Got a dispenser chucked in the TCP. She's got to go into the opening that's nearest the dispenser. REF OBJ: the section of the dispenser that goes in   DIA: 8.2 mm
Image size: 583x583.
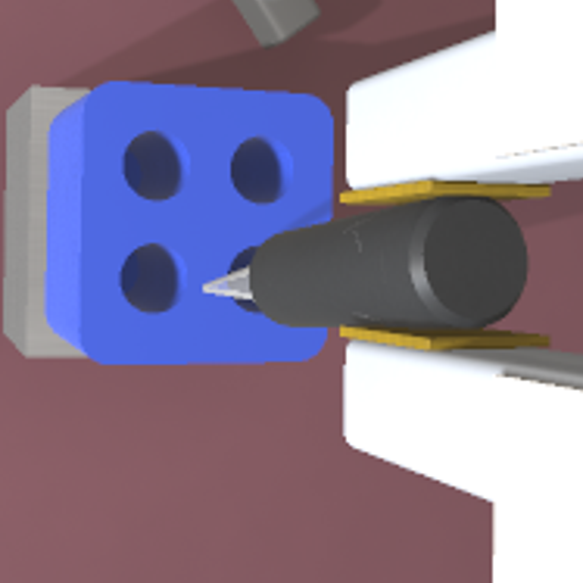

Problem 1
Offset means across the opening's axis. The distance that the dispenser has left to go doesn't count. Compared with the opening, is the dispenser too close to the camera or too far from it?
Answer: Too far

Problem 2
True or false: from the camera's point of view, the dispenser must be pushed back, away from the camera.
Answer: False

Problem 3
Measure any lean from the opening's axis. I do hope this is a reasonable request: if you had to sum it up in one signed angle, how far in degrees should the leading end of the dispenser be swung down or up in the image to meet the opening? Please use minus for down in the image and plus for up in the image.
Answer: +6°
